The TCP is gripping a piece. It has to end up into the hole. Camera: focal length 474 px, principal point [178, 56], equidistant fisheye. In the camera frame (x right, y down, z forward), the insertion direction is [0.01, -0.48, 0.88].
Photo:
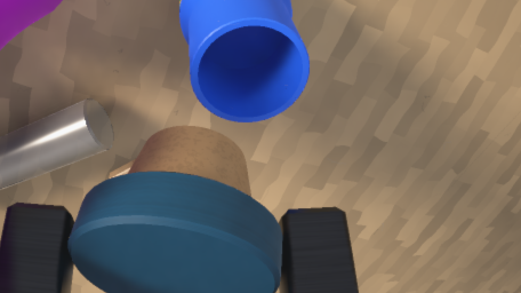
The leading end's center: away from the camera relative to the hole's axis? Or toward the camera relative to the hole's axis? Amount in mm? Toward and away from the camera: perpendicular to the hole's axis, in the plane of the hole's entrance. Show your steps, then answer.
Leading end at [193, 161], hole at [250, 74]
Gap along the axis ≈ 31.6 mm
Pushed straight in, it lands at [191, 89]
Its miss has a component of 6.7 px away from the camera
Scale that way ≈ 2.99 px/mm
Offset = 6.7 / 2.99 = 2.2 mm
Answer: 2.2 mm away
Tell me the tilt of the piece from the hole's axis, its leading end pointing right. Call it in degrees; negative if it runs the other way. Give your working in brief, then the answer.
Leading end at [193, 161]
30 mm back along its center line: [170, 278]
If it were straight, that would be at [196, 266]
The difference has a component of 29.1 px left
At about 5.28 px/mm, that's 29.1 / 5.28 = 5.5 mm
Its rear end leans asin(5.5 / 30) = 11° that way, so its leading end points right
Answer: 11
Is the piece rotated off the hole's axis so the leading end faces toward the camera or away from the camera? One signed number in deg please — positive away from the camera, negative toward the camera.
-8
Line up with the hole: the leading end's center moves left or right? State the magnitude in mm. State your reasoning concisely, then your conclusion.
Leading end at [193, 161], hole at [250, 74]
Gap along the axis ≈ 31.6 mm
Pushed straight in, it lands at [191, 89]
Its miss has a component of 60.9 px left
Scale that way ≈ 3.51 px/mm
Offset = 60.9 / 3.51 = 17.4 mm
Answer: 17.4 mm right
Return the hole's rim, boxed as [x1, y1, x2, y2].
[197, 25, 302, 117]
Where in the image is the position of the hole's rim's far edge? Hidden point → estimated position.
[254, 116]
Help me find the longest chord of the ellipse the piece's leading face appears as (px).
104
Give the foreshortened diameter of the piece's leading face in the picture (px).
65
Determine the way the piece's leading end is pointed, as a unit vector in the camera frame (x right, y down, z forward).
[0.17, -0.60, 0.78]
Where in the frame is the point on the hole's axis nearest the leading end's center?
[267, 144]
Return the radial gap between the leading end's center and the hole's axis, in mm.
17.5
